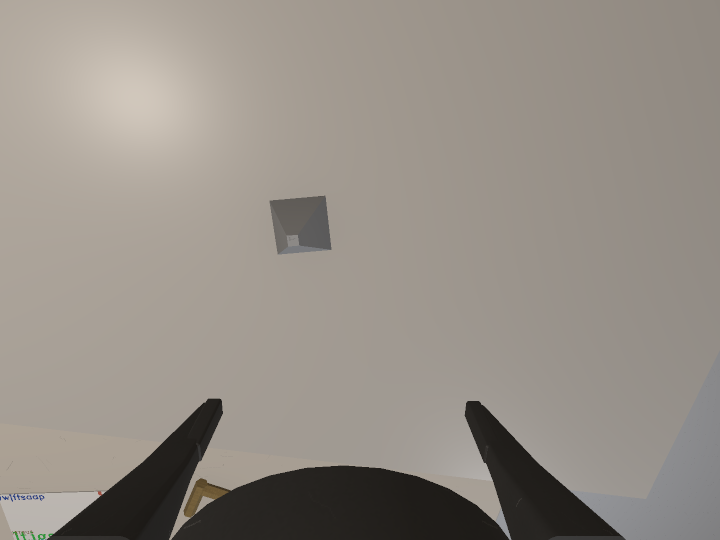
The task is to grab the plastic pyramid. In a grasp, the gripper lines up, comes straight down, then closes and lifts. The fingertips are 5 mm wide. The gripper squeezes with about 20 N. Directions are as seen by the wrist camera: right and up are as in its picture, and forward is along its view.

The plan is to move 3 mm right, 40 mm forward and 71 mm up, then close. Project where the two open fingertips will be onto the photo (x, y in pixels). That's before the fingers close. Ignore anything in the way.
(256, 234) and (451, 239)

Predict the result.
It's held firmly, and lifts cleanly.

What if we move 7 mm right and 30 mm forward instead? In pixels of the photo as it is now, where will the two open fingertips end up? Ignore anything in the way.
(258, 384) and (462, 386)

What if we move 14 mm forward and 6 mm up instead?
(233, 380) and (457, 382)

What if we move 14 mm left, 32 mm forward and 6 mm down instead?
(214, 395) and (417, 397)
